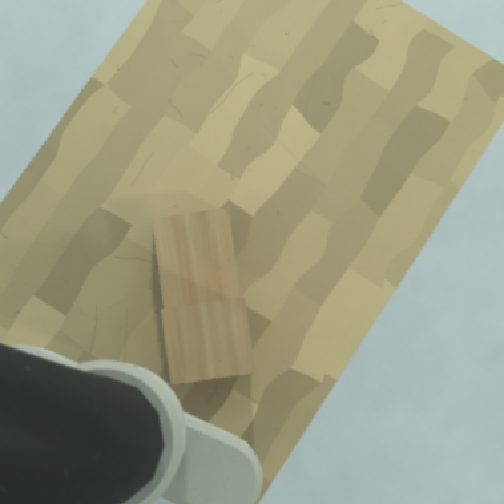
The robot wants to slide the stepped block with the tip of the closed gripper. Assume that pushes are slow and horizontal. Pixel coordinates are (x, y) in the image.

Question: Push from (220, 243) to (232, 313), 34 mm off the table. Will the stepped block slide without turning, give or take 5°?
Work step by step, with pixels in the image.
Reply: In the image, it goes mostly down.
The center of mass is at (204, 317).
The push's line passes right of the center of mass.
Pushing down, right of the center of mass, turns it clockwise.
Answer: No.
